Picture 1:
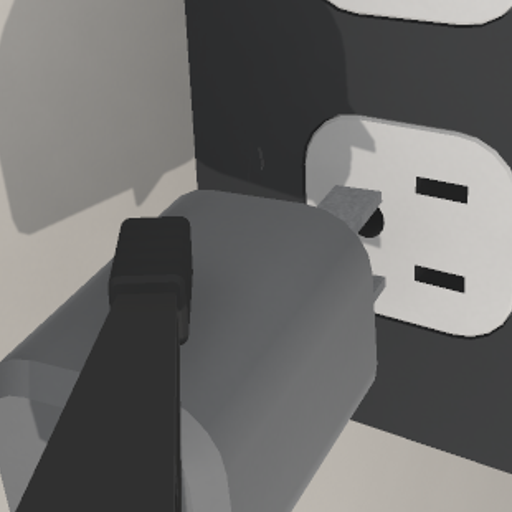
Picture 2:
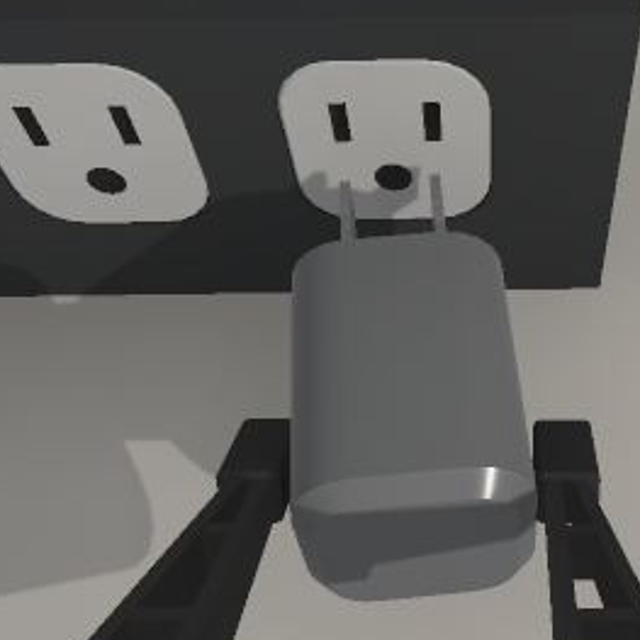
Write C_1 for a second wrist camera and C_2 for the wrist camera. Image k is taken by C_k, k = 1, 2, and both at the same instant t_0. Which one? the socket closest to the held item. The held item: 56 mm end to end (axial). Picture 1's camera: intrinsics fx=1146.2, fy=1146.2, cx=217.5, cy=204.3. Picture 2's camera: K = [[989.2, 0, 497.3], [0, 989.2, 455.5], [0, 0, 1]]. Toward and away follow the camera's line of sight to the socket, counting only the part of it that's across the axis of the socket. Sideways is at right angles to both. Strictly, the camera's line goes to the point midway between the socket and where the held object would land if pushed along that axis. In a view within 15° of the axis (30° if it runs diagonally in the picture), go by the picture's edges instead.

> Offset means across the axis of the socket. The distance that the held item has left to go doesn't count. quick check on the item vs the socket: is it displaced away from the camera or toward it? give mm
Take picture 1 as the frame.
away from the camera, 6 mm
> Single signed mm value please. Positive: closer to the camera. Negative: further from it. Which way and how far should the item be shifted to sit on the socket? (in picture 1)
6
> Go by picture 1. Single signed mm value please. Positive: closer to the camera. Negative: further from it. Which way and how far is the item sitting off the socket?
-6
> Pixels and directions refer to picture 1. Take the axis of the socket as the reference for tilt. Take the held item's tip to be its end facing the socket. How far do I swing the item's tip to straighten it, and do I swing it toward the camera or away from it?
2°, toward the camera
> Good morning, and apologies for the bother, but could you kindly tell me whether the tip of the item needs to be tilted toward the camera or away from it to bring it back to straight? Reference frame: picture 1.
Toward
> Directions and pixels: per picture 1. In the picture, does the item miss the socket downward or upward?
It misses upward in the picture.
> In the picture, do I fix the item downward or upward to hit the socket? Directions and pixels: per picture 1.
Fix it downward in the picture.
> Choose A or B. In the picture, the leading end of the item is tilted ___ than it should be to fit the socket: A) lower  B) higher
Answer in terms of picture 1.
B
